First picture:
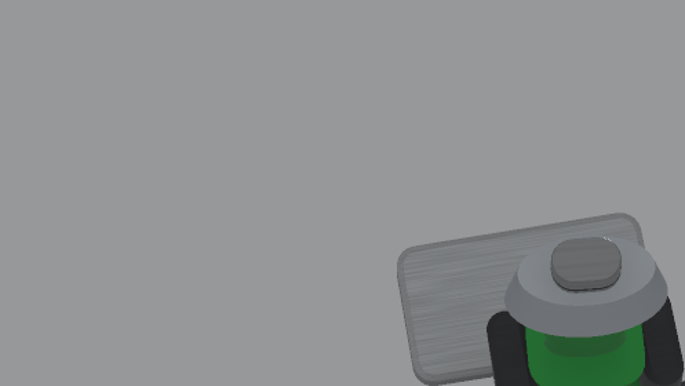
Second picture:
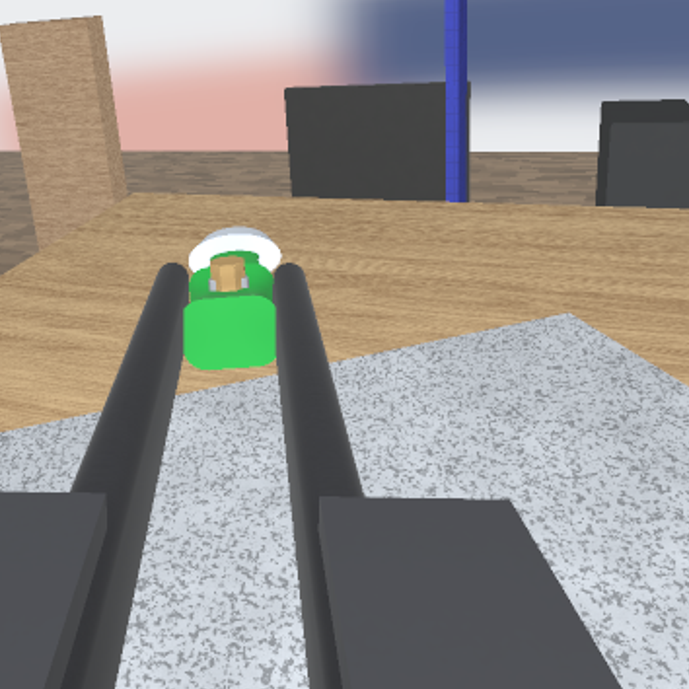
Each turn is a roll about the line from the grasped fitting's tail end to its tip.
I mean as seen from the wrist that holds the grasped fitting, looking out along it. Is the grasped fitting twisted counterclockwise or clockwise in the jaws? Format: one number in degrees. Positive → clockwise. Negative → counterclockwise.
-5
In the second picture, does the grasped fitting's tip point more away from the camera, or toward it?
Away
